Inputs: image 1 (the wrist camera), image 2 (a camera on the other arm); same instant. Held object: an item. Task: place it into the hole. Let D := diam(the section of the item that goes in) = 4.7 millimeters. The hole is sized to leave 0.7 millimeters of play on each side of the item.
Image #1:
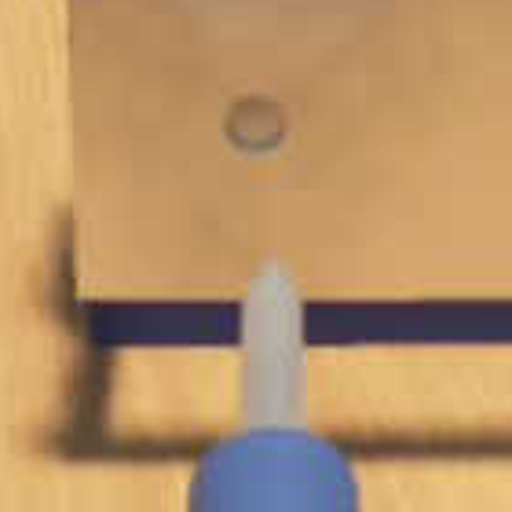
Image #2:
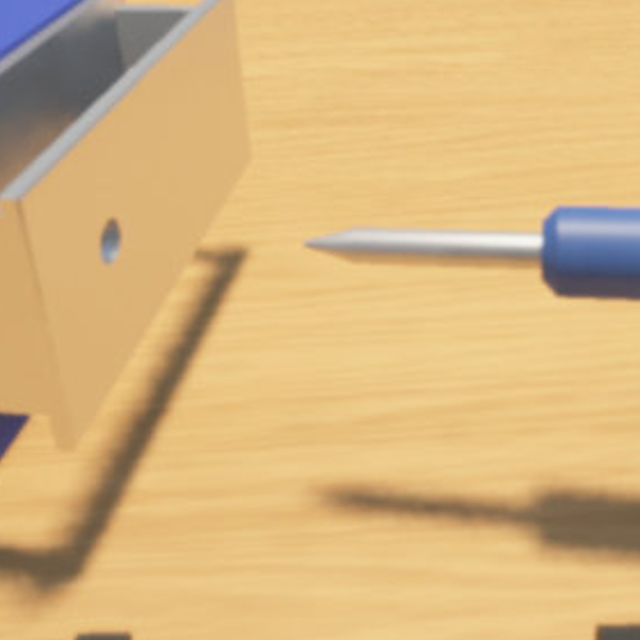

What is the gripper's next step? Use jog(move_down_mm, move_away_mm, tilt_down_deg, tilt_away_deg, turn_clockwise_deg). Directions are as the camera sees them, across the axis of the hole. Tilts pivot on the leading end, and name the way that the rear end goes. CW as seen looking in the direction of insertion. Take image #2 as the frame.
jog(1.1, -1.0, 1, 1, 0)
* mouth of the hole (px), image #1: (255, 124)
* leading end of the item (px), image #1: (271, 260)
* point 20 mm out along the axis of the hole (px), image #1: (254, 228)
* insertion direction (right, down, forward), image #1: [-0.03, -0.33, 0.94]
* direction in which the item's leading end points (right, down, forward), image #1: [-0.04, -0.30, 0.95]
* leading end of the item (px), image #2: (303, 244)
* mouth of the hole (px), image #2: (110, 241)
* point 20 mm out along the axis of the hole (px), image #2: (257, 249)
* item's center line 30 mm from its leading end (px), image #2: (538, 251)
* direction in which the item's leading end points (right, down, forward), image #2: [-0.99, 0.00, 0.16]
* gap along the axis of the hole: 25.8 mm
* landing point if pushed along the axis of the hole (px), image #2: (114, 233)
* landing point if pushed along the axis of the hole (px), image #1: (270, 121)
